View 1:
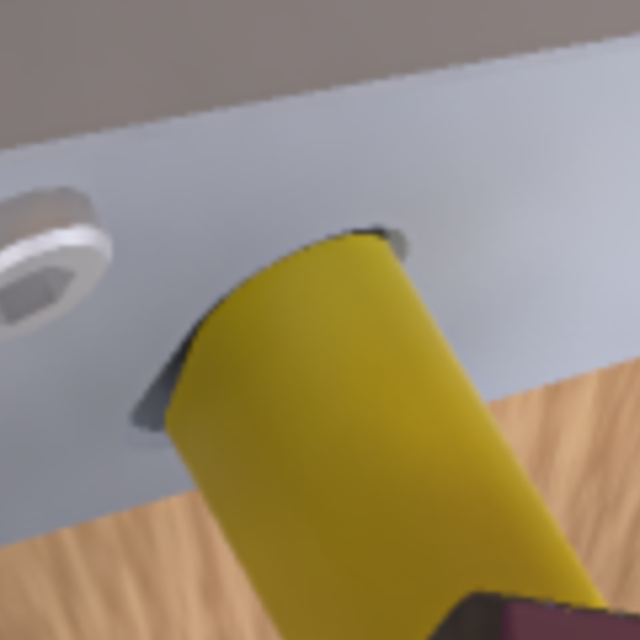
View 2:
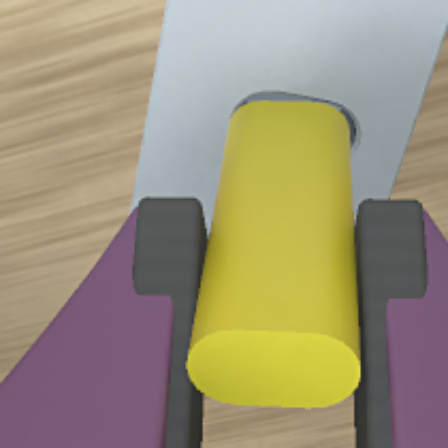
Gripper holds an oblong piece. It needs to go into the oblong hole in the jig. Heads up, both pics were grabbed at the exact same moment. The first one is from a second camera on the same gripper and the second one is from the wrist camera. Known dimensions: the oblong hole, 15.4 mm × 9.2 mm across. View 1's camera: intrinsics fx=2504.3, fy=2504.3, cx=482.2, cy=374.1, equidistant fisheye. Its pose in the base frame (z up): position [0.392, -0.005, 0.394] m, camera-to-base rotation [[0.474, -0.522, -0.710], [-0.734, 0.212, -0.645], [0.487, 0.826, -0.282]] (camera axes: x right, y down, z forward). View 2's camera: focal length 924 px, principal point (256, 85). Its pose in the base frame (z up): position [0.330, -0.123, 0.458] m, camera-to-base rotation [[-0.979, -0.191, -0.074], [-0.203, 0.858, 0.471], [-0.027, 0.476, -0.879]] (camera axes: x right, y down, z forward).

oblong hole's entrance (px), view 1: (263, 344)
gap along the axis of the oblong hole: 0.4 mm
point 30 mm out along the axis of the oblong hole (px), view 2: (298, 294)

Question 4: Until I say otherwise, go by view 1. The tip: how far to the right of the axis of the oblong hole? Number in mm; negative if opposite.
+0.5

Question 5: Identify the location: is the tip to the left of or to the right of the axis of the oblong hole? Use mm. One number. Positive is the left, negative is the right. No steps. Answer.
-0.5
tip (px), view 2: (288, 132)
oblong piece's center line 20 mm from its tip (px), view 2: (282, 232)

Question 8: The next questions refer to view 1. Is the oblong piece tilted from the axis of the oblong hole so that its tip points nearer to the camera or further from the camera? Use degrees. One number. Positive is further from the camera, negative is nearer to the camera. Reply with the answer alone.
+2

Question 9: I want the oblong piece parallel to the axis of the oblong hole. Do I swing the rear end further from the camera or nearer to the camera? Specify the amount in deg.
2° further

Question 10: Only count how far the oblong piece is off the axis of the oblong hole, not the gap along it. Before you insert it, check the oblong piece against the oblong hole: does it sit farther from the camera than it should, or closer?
Closer
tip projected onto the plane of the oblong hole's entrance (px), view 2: (288, 130)
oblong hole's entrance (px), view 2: (295, 131)
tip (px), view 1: (275, 342)
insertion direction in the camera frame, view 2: [0.03, -0.48, 0.88]
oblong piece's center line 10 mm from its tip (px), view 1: (392, 545)

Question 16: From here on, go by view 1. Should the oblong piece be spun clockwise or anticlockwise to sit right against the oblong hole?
clockwise

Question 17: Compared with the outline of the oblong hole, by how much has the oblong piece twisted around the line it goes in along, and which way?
Anticlockwise, 12°.
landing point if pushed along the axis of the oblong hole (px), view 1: (270, 333)
